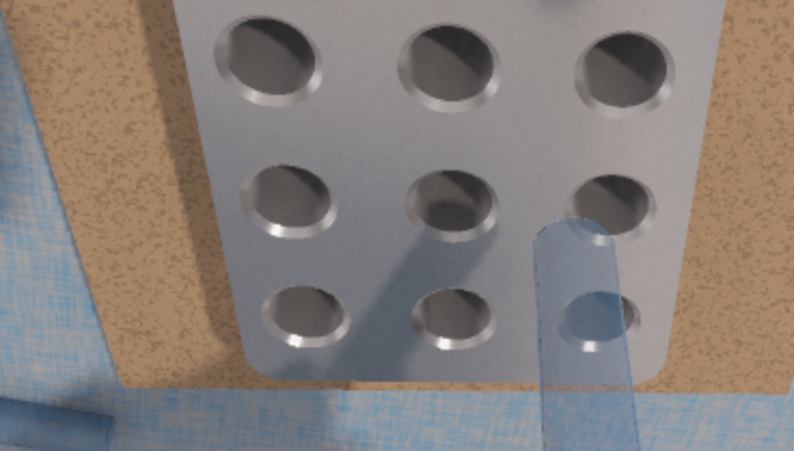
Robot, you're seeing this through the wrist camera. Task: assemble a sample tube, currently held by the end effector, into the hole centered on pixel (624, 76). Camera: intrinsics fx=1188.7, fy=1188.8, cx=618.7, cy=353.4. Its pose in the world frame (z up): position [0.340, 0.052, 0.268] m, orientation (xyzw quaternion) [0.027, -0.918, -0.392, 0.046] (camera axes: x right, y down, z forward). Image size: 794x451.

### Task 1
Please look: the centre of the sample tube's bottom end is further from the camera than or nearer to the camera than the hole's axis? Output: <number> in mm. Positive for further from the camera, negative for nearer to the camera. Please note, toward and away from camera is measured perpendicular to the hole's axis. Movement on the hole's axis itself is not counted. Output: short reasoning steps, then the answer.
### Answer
Tip at (573, 245), hole at (624, 76)
Gap along the axis ≈ 44.5 mm
Pushed straight in, it lands at (564, 96)
Its miss has a component of 15.6 px further from the camera
Scale that way ≈ 4.34 px/mm
Offset = 15.6 / 4.34 = 3.6 mm
Answer: 3.6
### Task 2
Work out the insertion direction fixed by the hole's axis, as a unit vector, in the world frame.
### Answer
[0.00, 0.00, -1.00]
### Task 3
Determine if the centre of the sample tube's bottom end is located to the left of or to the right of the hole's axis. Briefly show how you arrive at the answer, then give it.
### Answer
Tip at (573, 245), hole at (624, 76)
Gap along the axis ≈ 44.5 mm
Pushed straight in, it lands at (564, 96)
Its miss has a component of 61.5 px to the left
Scale that way ≈ 5.09 px/mm
Offset = 61.5 / 5.09 = 12.1 mm
Answer: left
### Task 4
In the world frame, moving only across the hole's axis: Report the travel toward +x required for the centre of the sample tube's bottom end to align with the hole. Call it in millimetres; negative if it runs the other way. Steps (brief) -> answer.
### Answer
Move to the right ≈ 12.1 mm, along [-0.99, -0.14, 0.00]
Move further from the camera ≈ -3.6 mm, along [-0.14, 0.99, 0.00]
x: 12.1 × -0.99 + -3.6 × -0.14 = -11.5 mm
Answer: -11.5
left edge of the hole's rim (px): (581, 79)
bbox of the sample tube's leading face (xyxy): [536, 217, 610, 273]
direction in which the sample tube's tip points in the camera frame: [-0.09, -0.72, 0.69]
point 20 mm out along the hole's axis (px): (632, 137)
